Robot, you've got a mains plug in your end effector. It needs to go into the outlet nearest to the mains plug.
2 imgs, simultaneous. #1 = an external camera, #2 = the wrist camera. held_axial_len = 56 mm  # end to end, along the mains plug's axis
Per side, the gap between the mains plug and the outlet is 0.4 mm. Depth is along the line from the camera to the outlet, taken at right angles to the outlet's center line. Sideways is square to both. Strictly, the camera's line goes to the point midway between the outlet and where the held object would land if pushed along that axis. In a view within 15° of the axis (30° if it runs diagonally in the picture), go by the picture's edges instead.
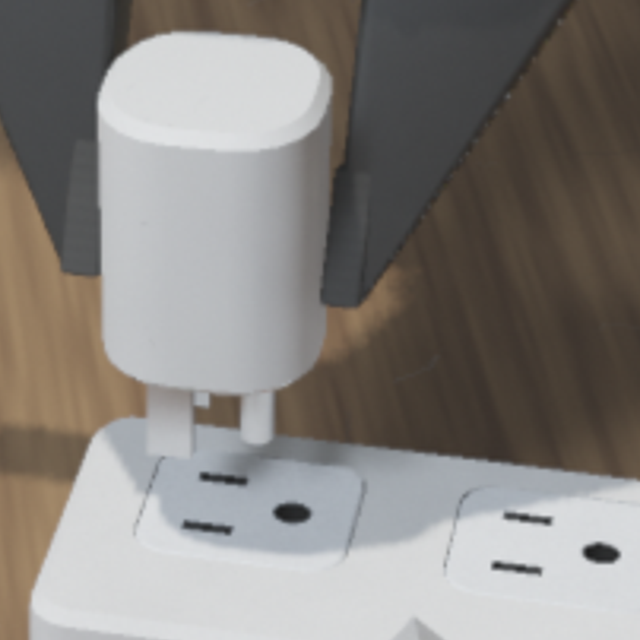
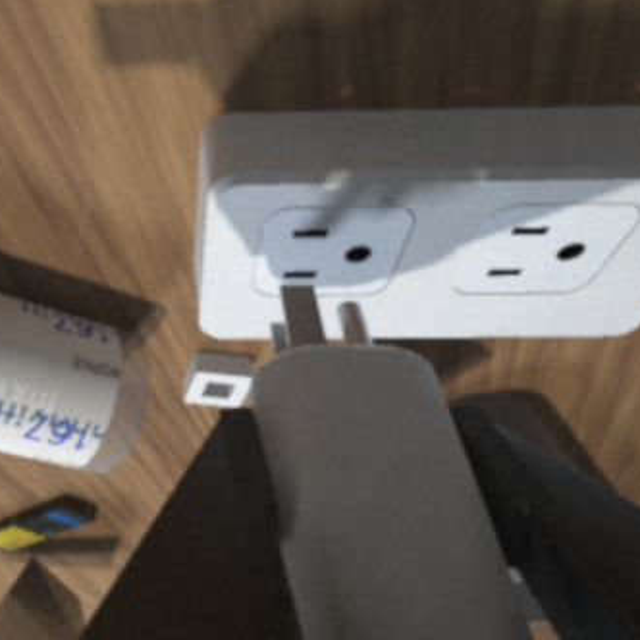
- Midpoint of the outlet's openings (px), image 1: (251, 507)
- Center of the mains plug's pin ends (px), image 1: (215, 432)
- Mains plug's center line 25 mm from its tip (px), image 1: (215, 281)
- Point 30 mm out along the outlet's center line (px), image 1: (260, 323)
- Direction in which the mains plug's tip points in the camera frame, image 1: [0.02, 0.75, 0.66]
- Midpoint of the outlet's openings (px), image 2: (329, 254)
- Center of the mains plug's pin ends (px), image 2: (317, 305)
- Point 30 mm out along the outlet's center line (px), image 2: (375, 389)
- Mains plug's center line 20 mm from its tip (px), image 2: (340, 408)
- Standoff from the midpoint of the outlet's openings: 12.2 mm
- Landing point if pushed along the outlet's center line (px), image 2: (303, 257)
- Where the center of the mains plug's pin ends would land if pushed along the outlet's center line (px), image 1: (212, 506)

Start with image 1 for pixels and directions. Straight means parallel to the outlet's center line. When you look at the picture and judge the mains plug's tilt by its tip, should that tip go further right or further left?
The tip should go further left.

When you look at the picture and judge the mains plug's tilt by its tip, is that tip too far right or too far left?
The tip is too far right.

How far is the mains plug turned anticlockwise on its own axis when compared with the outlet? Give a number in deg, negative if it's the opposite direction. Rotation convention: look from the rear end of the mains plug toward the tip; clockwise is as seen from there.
0.0

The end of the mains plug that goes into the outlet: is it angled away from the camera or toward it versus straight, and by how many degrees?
Away from the camera, 3.0°

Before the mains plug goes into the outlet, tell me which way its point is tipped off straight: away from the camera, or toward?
Away

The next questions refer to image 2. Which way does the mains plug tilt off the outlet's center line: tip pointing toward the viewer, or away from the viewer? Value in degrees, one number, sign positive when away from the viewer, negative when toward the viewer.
-2.4

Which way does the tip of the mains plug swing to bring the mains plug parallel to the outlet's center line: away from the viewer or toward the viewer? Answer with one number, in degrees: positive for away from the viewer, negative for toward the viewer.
+2.4
